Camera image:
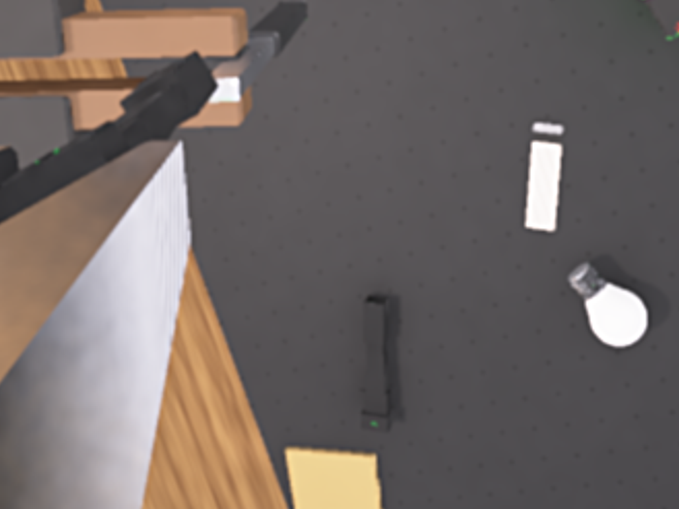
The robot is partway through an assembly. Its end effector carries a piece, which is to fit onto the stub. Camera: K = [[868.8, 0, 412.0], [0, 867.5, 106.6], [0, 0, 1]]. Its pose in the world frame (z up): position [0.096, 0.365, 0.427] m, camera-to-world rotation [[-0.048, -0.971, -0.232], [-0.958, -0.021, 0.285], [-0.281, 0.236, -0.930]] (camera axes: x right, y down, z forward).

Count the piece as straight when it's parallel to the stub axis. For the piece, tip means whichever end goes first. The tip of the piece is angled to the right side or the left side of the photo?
It is angled to the left side.
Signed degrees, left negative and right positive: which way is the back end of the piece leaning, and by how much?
+2.0°
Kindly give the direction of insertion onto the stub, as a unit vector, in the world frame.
[0.00, 0.30, -0.95]
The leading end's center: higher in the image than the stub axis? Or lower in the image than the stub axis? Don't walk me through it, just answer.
Higher
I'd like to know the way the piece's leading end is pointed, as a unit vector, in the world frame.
[0.00, 0.34, -0.94]
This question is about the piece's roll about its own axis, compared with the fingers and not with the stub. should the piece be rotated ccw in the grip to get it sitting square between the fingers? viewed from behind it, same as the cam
no
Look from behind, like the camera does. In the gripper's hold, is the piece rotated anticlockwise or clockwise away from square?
It's rotated anticlockwise by 27.6 degrees.
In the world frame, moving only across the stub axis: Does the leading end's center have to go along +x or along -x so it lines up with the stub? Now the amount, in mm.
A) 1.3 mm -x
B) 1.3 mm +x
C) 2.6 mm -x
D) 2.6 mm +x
C
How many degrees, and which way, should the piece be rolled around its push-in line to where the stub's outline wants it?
27.6° clockwise.
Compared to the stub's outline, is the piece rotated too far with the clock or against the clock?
against
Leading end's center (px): (185, 81)
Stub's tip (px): (220, 91)
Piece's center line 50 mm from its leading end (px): (124, 143)
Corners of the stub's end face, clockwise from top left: (204, 83), (234, 82), (235, 99), (206, 100)
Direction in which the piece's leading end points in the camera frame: [-0.06, -0.23, 0.97]
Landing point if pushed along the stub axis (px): (185, 81)
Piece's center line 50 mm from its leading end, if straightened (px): (113, 144)
